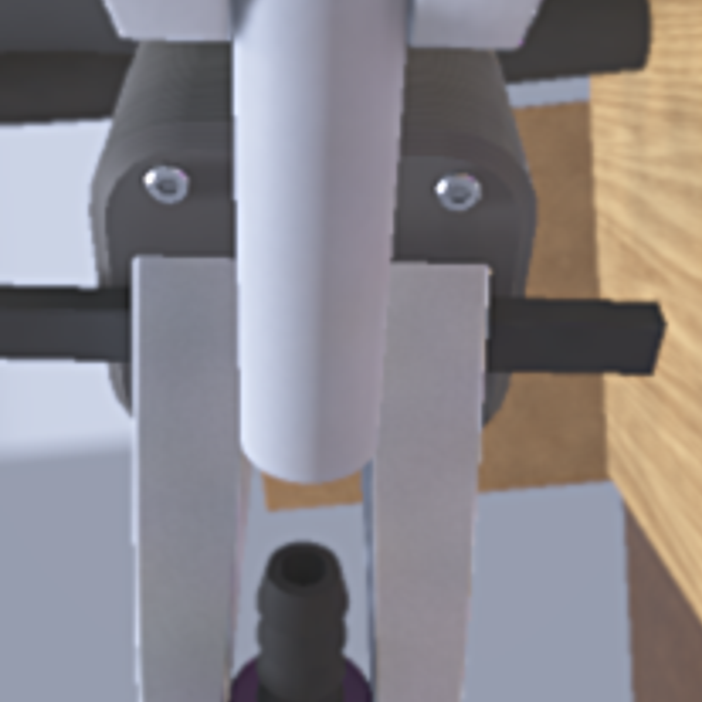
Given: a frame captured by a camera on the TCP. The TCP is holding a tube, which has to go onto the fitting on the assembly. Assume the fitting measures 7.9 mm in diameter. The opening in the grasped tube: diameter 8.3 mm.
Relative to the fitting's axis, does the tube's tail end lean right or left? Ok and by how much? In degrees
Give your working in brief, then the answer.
Leading end at (309, 439)
30 mm back along its center line: (318, 69)
If it were straight, that would be at (318, 69)
The difference has a component of 0.0 px right
At about 15.95 px/mm, that's 0.0 / 15.95 = 0.0 mm
Its tail end leans asin(0.0 / 30) = 0° that way
=> 0°

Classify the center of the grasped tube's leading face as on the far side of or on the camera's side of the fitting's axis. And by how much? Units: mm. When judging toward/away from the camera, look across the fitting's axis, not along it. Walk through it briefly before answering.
Leading end at (309, 439), fitting at (303, 567)
Gap along the axis ≈ 10.7 mm
Pushed straight on, it lands at (307, 538)
Its miss has a component of 29.2 px away from the camera
Scale that way ≈ 8.78 px/mm
Offset = 29.2 / 8.78 = 3.3 mm
=> 3.3 mm to the far side
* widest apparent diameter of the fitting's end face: 75 px
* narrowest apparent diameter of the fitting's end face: 55 px
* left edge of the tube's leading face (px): (241, 438)
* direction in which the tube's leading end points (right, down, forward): [-0.03, 0.82, 0.57]
